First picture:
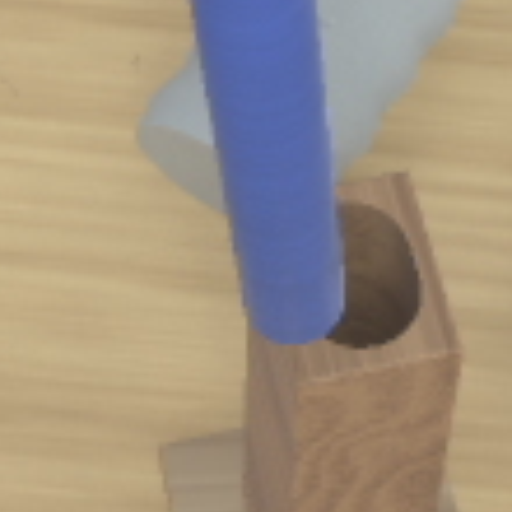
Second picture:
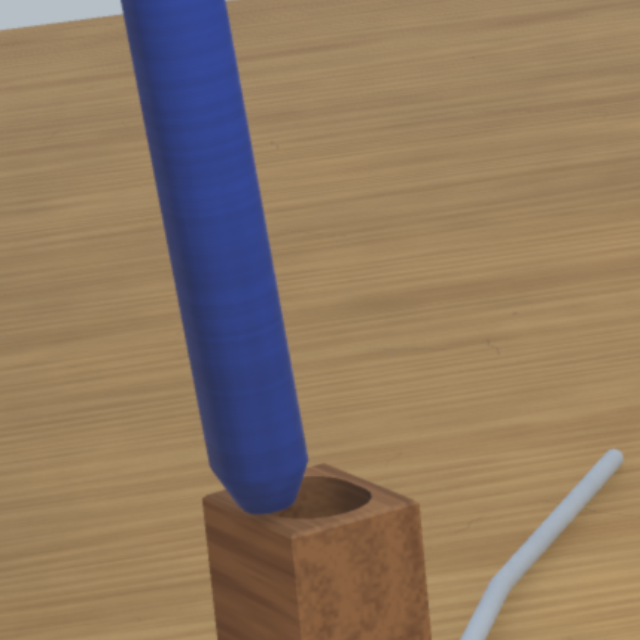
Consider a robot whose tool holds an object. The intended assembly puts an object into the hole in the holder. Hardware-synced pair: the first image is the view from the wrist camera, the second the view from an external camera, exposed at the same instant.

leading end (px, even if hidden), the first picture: (295, 299)
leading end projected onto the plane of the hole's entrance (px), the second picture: (267, 515)
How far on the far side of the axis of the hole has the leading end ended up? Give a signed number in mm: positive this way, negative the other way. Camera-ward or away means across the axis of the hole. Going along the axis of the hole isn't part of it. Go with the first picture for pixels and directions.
-3.7
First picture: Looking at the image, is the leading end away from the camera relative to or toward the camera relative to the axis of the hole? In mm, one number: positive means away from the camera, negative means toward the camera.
-3.7
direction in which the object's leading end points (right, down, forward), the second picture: [0.18, 0.94, 0.30]
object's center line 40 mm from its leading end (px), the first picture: (263, 69)
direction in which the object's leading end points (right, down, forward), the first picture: [0.09, 0.62, 0.78]
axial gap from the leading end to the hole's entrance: 1.5 mm
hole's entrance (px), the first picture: (354, 273)
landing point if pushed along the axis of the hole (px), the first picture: (294, 307)
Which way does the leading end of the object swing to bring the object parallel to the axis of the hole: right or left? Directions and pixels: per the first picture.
left
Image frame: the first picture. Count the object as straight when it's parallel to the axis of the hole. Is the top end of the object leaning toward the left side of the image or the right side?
Left side
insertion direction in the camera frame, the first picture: [0.00, 0.65, 0.76]
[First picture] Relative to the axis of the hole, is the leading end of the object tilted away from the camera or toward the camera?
away
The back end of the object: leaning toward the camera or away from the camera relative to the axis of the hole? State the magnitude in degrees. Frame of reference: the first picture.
toward, 2°
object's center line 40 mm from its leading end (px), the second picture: (192, 107)
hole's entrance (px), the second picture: (308, 497)
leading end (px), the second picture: (265, 500)
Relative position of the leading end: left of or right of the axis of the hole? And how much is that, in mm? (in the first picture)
left, 5.0 mm
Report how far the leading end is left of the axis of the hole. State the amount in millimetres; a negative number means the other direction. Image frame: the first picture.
5.0
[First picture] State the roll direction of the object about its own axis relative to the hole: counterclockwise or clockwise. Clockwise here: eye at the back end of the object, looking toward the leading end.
clockwise
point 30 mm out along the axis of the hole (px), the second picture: (279, 202)
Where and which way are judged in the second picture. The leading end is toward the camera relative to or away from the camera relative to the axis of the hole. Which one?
toward
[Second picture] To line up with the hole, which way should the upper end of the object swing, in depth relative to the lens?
Away from the lens
